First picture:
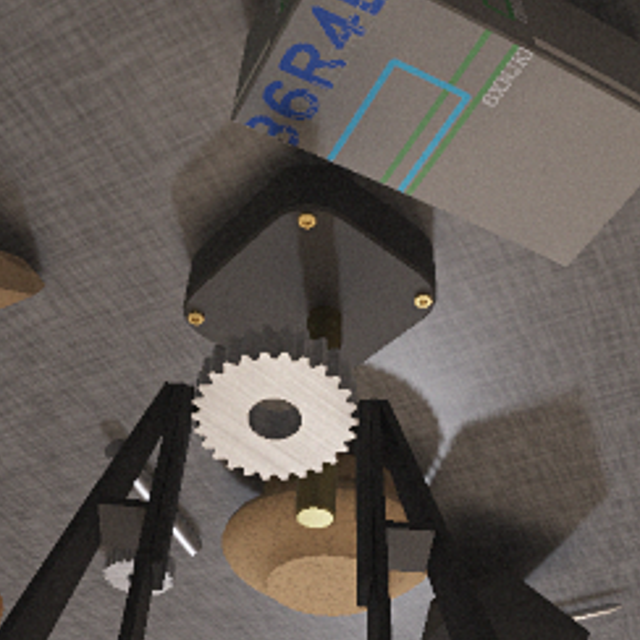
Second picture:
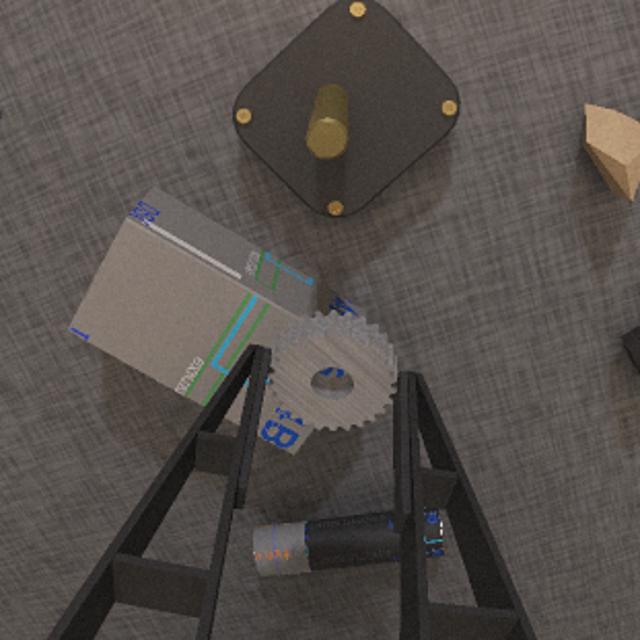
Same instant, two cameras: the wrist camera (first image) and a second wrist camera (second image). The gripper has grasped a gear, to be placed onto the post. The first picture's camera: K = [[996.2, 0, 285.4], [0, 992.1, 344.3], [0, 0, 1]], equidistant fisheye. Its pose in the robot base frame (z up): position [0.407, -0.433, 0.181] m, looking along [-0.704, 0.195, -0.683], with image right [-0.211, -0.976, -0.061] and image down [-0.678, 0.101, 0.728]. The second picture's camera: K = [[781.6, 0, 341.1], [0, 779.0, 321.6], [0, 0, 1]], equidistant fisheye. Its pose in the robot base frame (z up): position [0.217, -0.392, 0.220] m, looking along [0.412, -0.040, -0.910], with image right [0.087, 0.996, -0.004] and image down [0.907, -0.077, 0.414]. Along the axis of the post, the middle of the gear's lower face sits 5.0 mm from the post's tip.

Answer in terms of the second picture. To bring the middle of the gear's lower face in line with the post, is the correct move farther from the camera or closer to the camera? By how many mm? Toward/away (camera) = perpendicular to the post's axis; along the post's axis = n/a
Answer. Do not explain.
closer, 45 mm

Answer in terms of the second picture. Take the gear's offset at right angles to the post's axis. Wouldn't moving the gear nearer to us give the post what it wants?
Yes

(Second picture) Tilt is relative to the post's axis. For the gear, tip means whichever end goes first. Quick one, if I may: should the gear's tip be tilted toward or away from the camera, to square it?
Away

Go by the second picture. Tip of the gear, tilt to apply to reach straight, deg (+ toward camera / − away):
-11.2°

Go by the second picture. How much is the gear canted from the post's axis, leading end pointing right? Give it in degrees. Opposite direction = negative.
1.7
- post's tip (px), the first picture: x=314, y=518
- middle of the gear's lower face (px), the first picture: x=277, y=390
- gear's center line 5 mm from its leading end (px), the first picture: x=275, y=410
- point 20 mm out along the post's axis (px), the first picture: x=310, y=606
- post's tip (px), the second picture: x=327, y=139
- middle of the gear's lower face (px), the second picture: x=334, y=361
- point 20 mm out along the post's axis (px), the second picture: x=324, y=162
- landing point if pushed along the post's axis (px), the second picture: x=334, y=350
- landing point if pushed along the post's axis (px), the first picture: x=279, y=367

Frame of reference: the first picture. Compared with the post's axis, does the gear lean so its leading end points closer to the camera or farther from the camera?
farther

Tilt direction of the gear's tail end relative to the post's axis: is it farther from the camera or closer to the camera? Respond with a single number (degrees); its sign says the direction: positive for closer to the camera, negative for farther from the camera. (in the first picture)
11.3

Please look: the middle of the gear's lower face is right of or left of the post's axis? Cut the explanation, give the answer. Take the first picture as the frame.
left

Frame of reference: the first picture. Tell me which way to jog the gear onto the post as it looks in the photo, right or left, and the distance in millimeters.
Right, 8 millimeters
